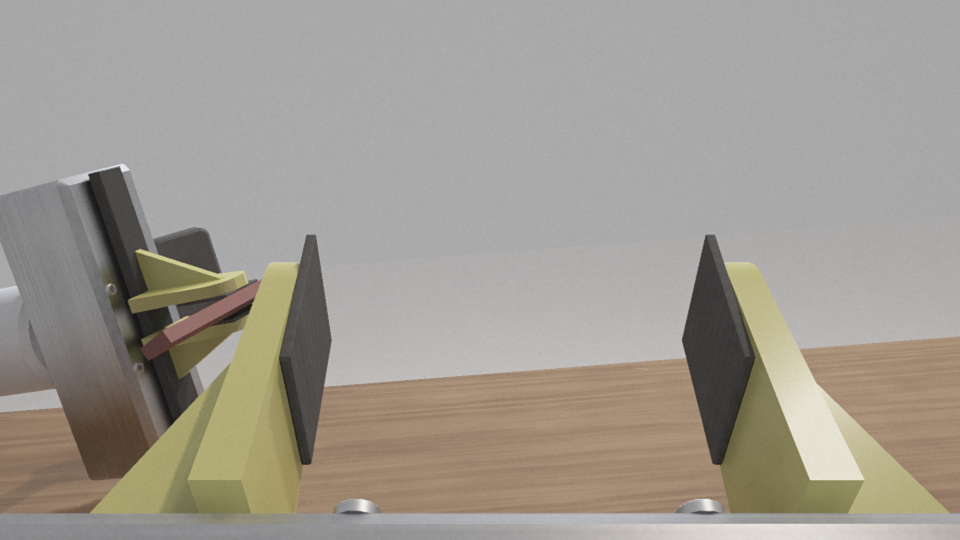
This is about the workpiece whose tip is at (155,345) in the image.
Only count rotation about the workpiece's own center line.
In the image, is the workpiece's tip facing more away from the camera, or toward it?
toward
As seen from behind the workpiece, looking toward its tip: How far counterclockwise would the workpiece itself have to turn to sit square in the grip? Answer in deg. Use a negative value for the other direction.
22
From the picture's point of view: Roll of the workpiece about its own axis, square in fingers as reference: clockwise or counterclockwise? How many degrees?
22° counterclockwise
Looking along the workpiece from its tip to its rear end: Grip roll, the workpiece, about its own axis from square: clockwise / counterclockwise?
counterclockwise
